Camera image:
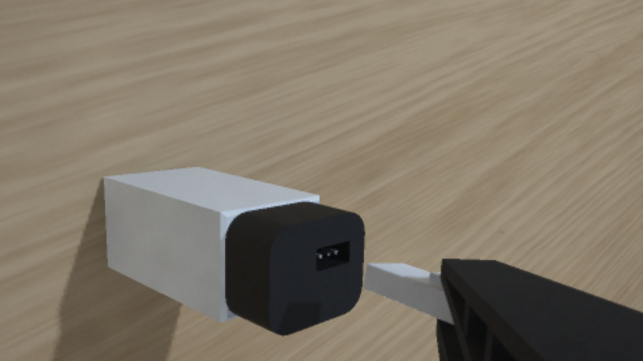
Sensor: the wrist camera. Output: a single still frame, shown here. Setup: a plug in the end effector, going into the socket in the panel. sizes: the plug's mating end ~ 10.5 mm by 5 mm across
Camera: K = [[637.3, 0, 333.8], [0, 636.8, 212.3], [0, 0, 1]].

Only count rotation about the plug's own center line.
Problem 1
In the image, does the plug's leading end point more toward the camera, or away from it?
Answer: away

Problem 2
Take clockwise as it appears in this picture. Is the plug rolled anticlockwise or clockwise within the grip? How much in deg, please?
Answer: clockwise, 10 degrees

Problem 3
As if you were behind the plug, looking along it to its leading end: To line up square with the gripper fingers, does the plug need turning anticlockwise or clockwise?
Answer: anticlockwise
